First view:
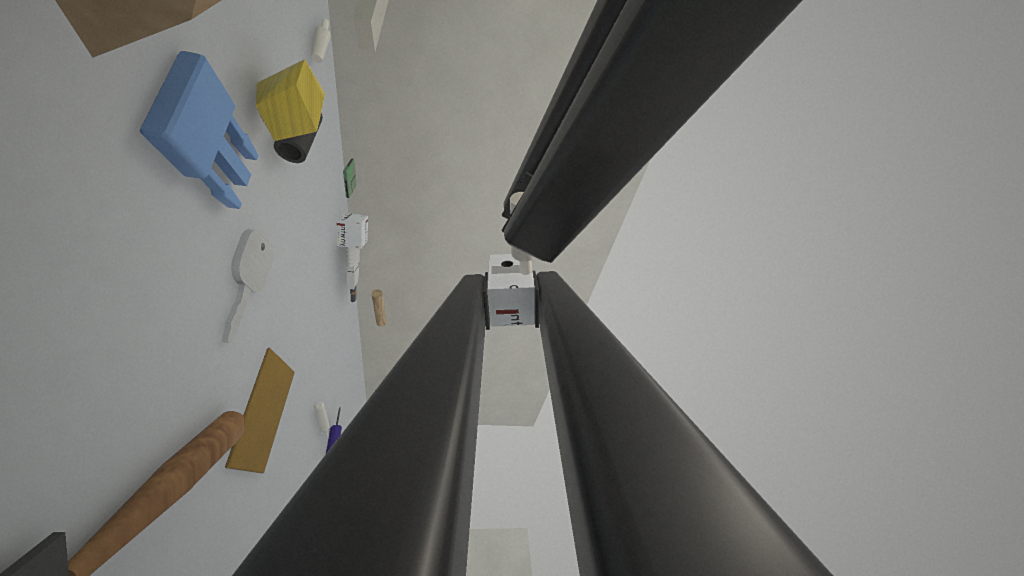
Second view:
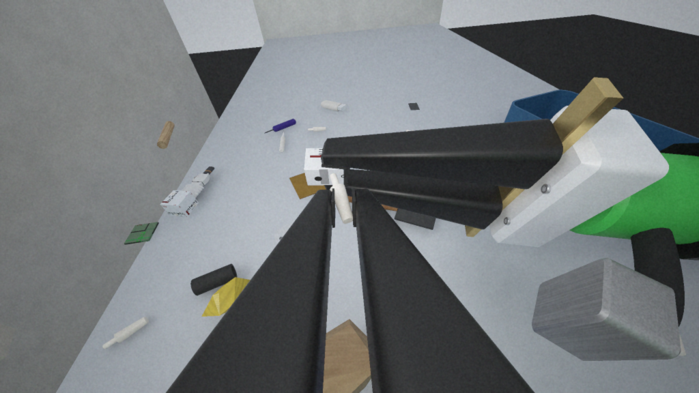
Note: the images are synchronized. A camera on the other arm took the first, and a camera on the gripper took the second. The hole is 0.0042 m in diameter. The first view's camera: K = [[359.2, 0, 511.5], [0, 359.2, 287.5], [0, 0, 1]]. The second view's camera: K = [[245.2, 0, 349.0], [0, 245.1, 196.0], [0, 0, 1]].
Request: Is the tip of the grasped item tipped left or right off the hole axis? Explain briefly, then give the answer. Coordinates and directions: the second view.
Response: Tip at [333, 175]
20 mm back along its center line: [343, 205]
If it were straight, that would be at [332, 206]
The difference has a component of 10.5 px right
At about 1.94 px/mm, that's 10.5 / 1.94 = 5.4 mm
Its back end leans asin(5.4 / 20) = 16° that way, so its tip points left
So: left
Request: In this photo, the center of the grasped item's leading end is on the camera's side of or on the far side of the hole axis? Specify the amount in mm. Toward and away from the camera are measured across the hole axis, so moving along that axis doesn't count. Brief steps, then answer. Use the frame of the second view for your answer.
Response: The second view: tip at [333, 175], hole at [318, 178]
The first view: tip at [525, 270], hole at [507, 263]
Let g be the gap along the axis, d the offset away from the second view's camera, and s the offset to the right in the second view
s ≈ 8.3 mm
In the second view it looks -2.3 mm out along the axis: 0.8 g + 0.6 d - 0.02 s = -2.3
In the first view it looks 6.0 mm across the axis (right is positive): -1.0 d - 0.1 s = 6.0
Solving: g = 2.5 mm, d = -6.8 mm
So: 6.8 mm to the camera's side
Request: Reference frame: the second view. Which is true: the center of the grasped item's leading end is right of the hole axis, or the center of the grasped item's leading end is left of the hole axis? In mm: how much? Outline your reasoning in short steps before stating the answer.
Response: Tip at [333, 175], hole at [318, 178]
Gap along the axis ≈ 2.4 mm
Pushed straight in, it lands at [333, 171]
Its miss has a component of 14.6 px right
Scale that way ≈ 1.76 px/mm
Offset = 14.6 / 1.76 = 8.3 mm
So: 8.3 mm right
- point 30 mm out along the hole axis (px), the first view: [503, 179]
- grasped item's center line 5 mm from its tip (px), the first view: [525, 260]
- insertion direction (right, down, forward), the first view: [0.03, 0.82, 0.58]
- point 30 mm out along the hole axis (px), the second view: [316, 225]
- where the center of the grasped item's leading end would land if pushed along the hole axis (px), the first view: [525, 277]
